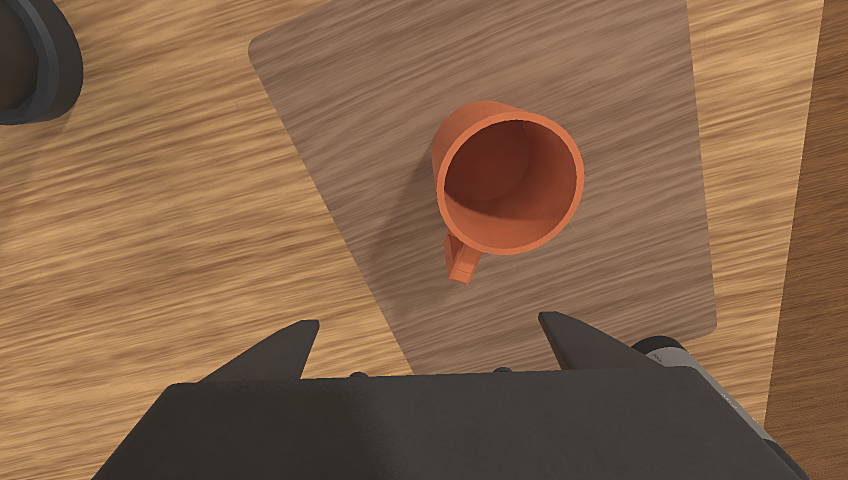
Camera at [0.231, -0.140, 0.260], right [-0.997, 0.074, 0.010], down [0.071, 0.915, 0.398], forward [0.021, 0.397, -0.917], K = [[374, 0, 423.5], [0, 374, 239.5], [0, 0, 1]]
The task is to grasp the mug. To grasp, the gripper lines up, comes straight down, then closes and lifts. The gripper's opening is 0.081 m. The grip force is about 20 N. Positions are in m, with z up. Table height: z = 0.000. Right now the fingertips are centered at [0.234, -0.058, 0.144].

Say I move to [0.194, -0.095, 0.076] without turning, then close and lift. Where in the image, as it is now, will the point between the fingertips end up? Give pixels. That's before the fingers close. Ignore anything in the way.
[500, 171]

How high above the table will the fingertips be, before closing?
0.076 m

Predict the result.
It's held firmly, and lifts cleanly.

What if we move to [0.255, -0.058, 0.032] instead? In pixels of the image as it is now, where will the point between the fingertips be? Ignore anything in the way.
[391, 219]

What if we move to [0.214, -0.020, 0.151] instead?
[486, 407]
